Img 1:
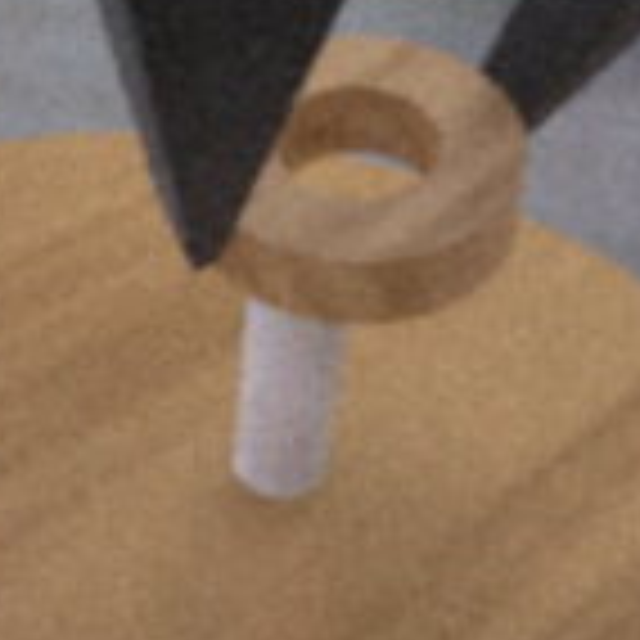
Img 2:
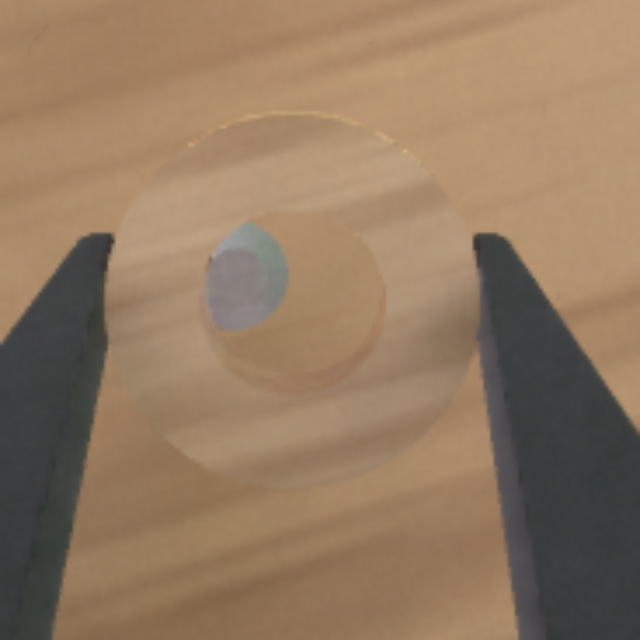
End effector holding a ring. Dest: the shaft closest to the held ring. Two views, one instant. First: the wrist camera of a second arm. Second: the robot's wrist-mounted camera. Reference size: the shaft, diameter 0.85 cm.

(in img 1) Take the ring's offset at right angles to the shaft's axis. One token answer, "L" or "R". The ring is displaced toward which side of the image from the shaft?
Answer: R
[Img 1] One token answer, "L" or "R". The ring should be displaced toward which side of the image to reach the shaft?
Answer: L
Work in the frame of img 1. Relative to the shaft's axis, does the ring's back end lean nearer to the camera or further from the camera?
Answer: Nearer
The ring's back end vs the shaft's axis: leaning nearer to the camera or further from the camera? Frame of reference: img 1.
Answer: Nearer
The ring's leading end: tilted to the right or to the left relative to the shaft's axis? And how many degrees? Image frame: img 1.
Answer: Right, 5 deg
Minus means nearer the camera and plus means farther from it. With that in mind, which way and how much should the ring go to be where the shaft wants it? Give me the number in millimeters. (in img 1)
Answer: -2 mm
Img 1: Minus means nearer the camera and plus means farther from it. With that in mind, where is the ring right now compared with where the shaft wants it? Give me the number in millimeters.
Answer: +2 mm
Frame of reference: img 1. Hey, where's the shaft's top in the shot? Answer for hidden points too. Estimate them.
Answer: (306, 242)
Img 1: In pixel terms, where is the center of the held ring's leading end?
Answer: (356, 206)
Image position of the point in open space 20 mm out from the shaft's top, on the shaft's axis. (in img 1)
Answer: (330, 33)
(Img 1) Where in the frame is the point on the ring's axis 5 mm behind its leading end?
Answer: (357, 161)
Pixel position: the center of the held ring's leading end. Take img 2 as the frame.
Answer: (294, 286)
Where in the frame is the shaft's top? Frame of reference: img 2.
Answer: (236, 277)
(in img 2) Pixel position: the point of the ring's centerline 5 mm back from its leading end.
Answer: (293, 297)
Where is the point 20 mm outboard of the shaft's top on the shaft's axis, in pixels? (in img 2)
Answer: (263, 305)
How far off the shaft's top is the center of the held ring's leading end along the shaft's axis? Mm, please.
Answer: 3 mm
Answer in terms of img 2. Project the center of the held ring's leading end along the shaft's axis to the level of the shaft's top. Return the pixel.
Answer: (289, 283)
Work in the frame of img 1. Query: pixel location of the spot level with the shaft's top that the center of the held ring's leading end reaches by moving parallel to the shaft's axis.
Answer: (352, 234)
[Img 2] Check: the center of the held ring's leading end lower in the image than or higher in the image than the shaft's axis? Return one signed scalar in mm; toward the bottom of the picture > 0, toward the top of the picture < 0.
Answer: 0
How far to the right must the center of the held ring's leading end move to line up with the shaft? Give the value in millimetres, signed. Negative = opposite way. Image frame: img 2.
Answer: -4
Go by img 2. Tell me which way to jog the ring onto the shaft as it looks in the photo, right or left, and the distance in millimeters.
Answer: Left, 4 millimeters
